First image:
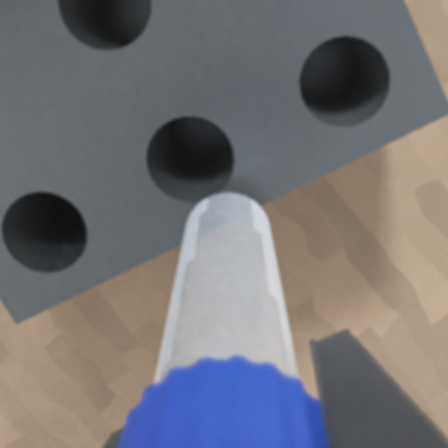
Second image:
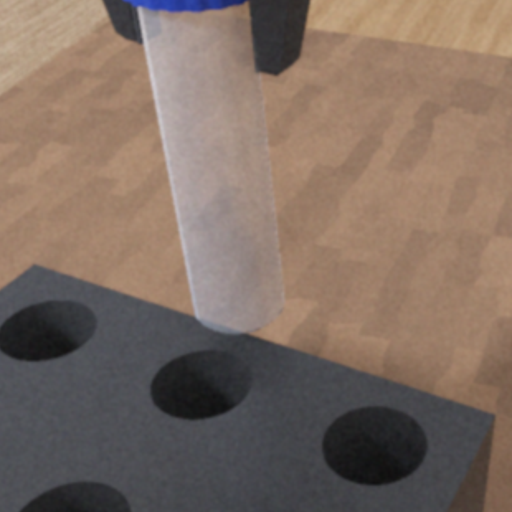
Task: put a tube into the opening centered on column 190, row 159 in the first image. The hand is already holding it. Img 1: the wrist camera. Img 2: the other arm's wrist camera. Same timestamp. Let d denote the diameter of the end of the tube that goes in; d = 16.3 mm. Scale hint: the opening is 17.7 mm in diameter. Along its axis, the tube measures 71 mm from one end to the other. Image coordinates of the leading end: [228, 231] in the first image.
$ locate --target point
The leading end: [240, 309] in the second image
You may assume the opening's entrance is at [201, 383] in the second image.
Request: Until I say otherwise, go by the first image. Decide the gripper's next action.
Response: Tilt the tube's tail end 2° to the left, pivoting on its leading end. Shift the tube 10.5 mm to the left and 10.8 mm toward the viewer. Then push it straight in.
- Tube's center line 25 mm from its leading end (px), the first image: [227, 290]
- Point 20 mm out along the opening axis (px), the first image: [178, 188]
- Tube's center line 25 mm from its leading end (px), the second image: [223, 191]
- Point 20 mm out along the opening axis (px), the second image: [186, 295]
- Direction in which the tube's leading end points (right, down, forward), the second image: [-0.03, 0.79, 0.62]
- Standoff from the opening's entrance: 5.6 mm
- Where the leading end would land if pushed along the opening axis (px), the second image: [243, 332]
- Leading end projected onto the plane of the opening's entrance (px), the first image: [229, 221]
